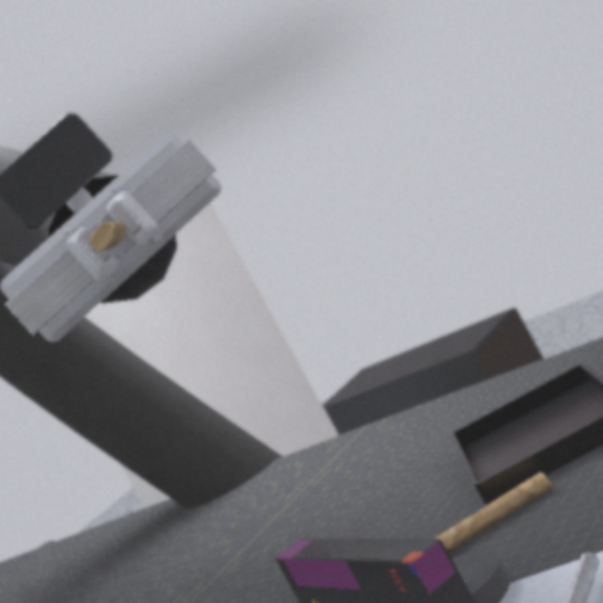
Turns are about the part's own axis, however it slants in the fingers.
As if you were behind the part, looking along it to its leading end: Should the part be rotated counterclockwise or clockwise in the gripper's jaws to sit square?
Counterclockwise
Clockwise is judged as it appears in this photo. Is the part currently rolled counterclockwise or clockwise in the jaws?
Counterclockwise
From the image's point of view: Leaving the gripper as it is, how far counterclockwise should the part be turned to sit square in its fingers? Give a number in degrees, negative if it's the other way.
-16
